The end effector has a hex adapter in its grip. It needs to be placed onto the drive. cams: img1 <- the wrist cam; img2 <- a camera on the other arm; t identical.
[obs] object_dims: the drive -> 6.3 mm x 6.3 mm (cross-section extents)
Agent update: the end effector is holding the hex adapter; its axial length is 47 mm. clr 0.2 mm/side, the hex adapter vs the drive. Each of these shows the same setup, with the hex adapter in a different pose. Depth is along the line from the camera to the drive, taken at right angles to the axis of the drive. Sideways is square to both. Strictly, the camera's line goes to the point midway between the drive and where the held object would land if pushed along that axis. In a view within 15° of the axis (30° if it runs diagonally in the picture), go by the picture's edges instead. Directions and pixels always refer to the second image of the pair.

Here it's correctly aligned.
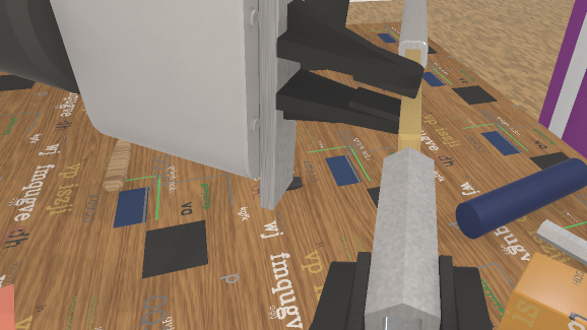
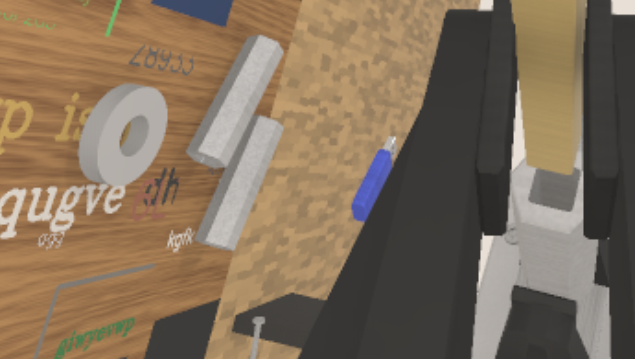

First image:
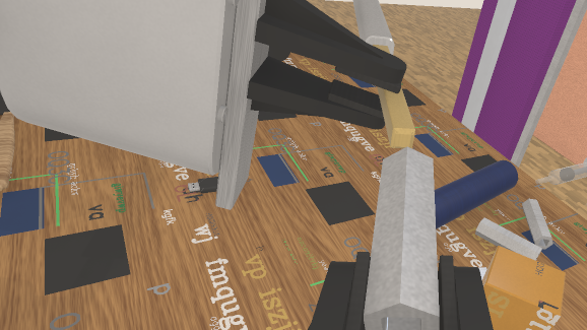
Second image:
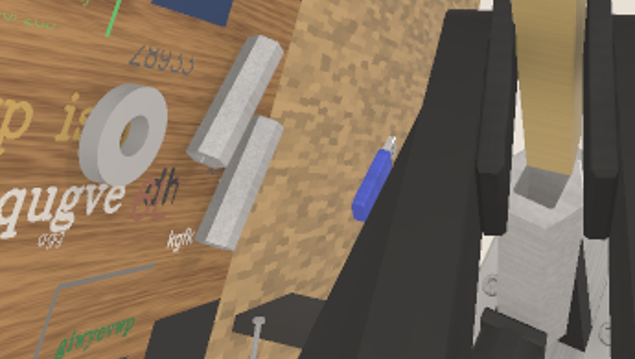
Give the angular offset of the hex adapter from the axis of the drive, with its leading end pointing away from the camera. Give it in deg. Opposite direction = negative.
9
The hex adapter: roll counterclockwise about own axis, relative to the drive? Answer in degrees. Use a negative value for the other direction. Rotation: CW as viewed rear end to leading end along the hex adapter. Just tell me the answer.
11
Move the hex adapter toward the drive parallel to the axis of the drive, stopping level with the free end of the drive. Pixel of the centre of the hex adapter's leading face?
[540, 149]

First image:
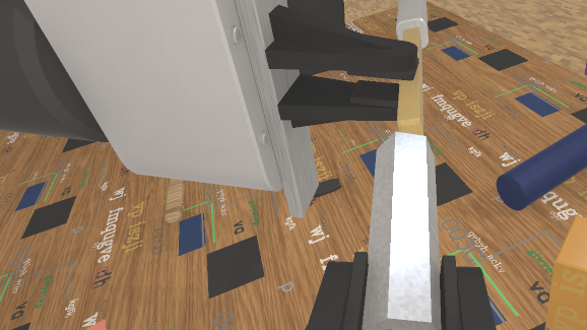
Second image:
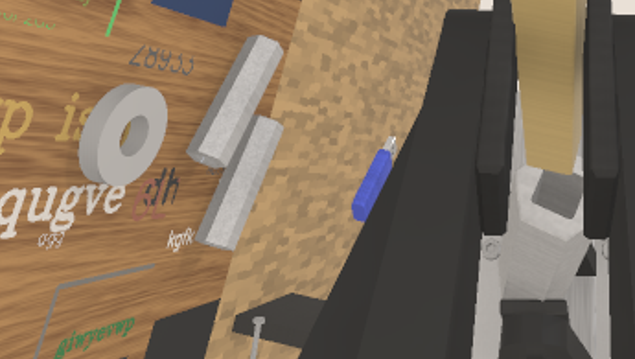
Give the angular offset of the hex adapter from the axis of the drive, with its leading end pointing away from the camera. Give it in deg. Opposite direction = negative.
-1
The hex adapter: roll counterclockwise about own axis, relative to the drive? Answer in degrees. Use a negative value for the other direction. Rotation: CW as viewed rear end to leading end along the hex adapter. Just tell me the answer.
8
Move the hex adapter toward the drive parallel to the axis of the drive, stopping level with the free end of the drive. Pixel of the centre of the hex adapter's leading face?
[559, 159]

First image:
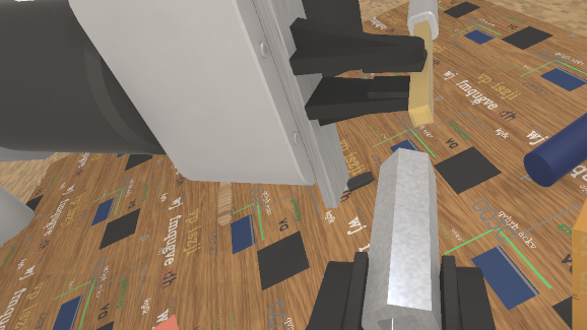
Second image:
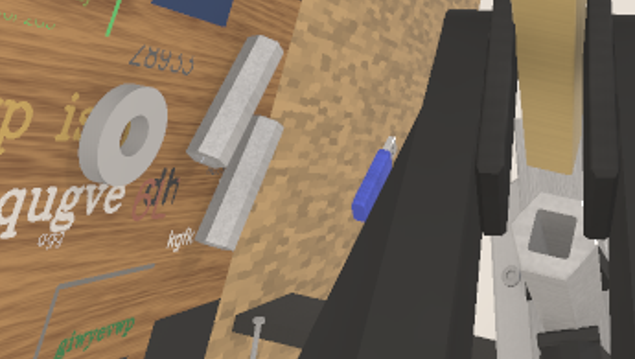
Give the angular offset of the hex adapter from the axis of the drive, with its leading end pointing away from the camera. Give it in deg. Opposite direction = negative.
-1
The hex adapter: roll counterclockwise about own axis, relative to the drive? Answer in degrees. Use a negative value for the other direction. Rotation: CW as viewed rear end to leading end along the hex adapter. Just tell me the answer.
0
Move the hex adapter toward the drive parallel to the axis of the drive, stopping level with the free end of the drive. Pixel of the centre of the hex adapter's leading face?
[550, 173]

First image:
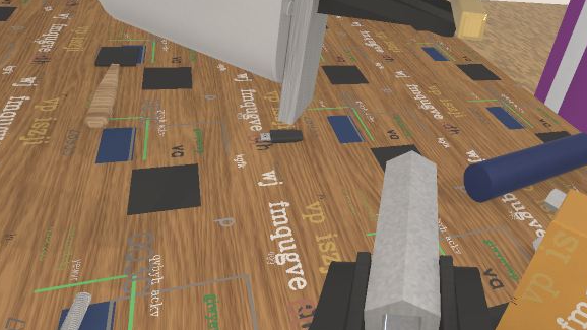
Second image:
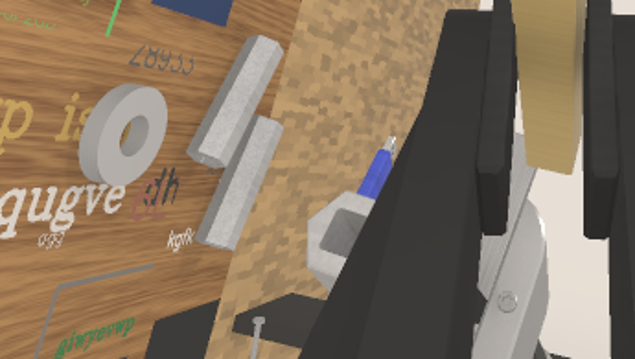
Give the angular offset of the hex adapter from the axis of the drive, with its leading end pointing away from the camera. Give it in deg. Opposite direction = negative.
2
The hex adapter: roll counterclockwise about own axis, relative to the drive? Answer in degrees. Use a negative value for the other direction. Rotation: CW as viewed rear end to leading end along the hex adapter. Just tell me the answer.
4
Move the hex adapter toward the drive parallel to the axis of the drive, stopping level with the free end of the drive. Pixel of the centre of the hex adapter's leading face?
[310, 179]
